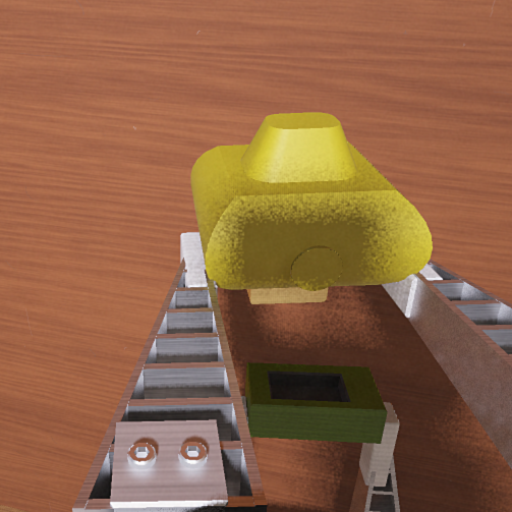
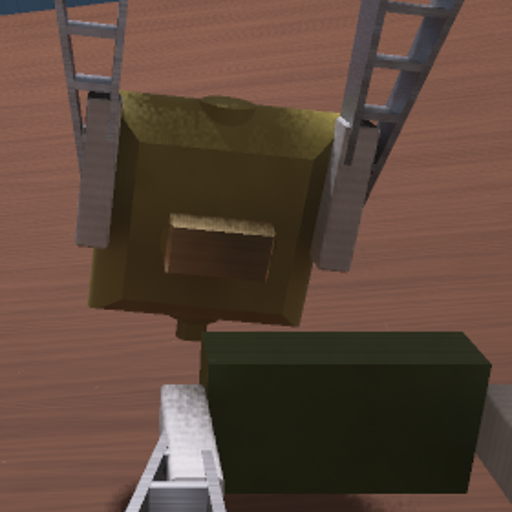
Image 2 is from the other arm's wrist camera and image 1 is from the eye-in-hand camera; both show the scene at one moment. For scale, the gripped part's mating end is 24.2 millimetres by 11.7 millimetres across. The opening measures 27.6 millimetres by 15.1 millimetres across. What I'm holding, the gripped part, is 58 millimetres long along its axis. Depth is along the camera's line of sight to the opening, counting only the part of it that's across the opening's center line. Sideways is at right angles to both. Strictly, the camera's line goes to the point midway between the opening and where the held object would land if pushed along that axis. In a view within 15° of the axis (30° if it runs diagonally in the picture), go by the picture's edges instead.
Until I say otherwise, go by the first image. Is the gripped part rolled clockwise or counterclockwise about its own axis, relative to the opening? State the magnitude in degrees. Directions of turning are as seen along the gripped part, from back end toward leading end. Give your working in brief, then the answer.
Across its leading end, its midline runs from (249, 294) to (319, 292)
Matched to the opening, that would run from (248, 292) to (319, 294)
So it's rolled about 6° counterclockwise
So: counterclockwise, 6 deg

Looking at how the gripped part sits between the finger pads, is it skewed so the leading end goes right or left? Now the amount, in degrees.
0 deg

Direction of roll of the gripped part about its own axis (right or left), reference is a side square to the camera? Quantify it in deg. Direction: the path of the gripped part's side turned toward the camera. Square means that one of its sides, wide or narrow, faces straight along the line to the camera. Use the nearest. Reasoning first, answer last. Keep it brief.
Across its leading end, its midline runs from (249, 294) to (319, 292)
Square to the camera, that would run from (248, 289) to (320, 297)
So it's rolled about 15° right
So: right, 15 deg

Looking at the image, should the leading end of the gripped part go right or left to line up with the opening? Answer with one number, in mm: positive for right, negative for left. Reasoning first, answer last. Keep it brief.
Leading end at (284, 293), opening at (307, 385)
Gap along the axis ≈ 48.5 mm
Pushed straight in, it lands at (274, 406)
Its miss has a component of 30.9 px left
Scale that way ≈ 2.76 px/mm
Offset = 30.9 / 2.76 = 11.2 mm
So: 11.2

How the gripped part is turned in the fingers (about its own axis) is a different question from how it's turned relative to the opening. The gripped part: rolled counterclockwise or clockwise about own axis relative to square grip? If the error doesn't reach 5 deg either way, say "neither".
neither

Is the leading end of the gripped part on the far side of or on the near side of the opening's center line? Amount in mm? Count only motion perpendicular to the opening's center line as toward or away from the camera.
near side, 14.6 mm

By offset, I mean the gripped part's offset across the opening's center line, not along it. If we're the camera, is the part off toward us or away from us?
toward us

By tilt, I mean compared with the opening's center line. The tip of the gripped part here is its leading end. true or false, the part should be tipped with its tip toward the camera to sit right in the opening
true

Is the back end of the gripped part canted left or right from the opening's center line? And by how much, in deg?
right, 1 deg
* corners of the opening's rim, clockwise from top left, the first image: (268, 371), (339, 374), (348, 400), (272, 397)
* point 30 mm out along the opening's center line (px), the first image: (315, 320)
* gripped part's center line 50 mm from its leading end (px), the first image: (299, 147)
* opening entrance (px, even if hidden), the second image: (314, 389)
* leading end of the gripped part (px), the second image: (220, 254)
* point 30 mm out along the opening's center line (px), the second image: (288, 332)
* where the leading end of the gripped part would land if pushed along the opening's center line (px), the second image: (246, 331)
